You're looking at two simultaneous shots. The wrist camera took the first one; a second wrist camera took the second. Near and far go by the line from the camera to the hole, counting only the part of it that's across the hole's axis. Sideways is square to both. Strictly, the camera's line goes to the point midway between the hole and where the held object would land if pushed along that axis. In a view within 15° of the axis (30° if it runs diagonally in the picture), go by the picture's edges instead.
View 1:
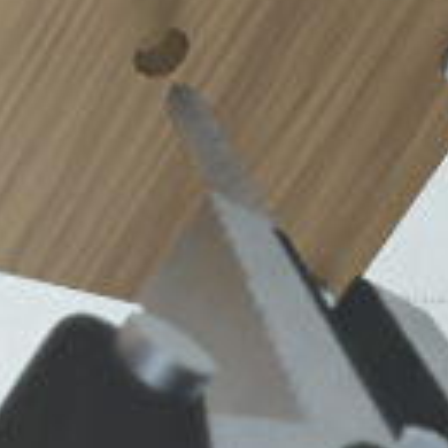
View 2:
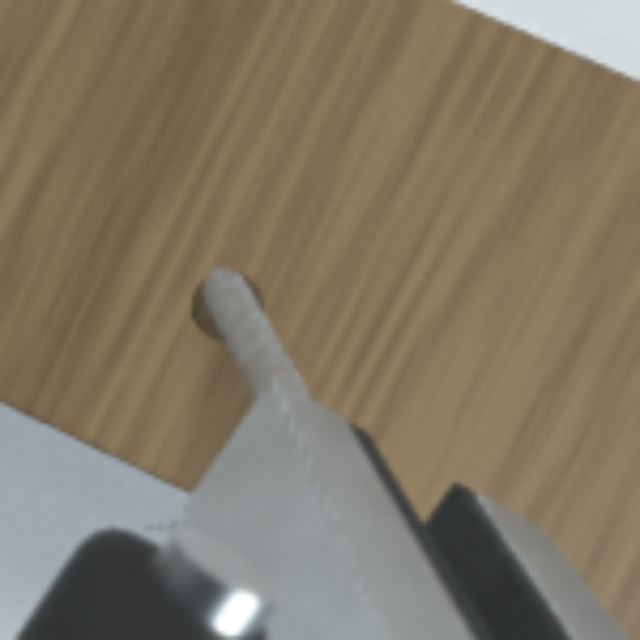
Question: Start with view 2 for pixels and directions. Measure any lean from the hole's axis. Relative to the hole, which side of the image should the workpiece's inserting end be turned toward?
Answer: Right
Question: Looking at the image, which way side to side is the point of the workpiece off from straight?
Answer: Left
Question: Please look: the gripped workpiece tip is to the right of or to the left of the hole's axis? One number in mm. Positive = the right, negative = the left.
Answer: -0.9
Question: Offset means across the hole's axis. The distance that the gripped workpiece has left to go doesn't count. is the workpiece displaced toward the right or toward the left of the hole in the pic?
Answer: toward the left
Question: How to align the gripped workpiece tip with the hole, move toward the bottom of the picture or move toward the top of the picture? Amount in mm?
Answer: 2.8 mm down
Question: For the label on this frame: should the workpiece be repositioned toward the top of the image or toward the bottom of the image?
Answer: Bottom
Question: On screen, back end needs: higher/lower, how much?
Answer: Higher, 16.3°
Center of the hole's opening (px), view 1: [161, 52]
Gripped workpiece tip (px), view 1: [174, 85]
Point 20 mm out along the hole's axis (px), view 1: [245, 175]
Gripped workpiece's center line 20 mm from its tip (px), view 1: [213, 156]
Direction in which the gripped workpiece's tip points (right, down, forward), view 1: [0.00, -0.32, 0.95]
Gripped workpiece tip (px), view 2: [214, 270]
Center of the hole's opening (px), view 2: [227, 306]
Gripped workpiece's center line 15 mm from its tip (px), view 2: [248, 335]
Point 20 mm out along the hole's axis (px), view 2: [211, 317]
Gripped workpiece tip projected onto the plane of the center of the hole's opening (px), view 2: [215, 270]
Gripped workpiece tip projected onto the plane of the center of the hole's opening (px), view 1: [167, 76]
